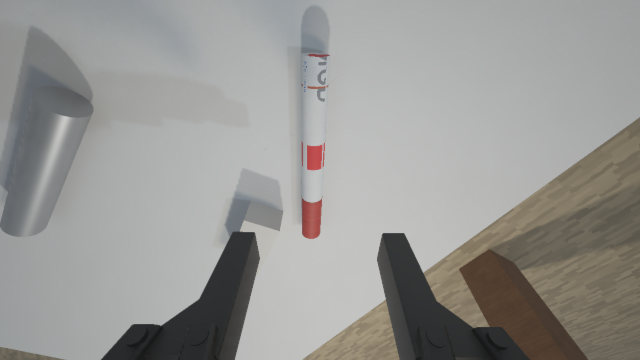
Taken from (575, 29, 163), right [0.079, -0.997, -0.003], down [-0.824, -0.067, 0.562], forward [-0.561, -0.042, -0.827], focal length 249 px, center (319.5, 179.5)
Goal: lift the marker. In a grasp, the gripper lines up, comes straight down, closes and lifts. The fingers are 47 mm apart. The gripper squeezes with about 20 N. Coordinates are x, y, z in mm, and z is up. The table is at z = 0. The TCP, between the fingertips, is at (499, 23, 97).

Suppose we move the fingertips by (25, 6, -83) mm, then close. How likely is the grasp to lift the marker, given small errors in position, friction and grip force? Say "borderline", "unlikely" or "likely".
unlikely

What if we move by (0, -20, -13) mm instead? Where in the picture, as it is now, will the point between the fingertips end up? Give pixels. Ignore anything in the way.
(365, 225)

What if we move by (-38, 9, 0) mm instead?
(293, 300)

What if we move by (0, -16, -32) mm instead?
(350, 197)

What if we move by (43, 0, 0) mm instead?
(329, 146)

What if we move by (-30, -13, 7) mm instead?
(342, 308)

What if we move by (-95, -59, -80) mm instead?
(377, 251)

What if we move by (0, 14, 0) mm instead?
(282, 244)

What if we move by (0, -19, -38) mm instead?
(354, 190)
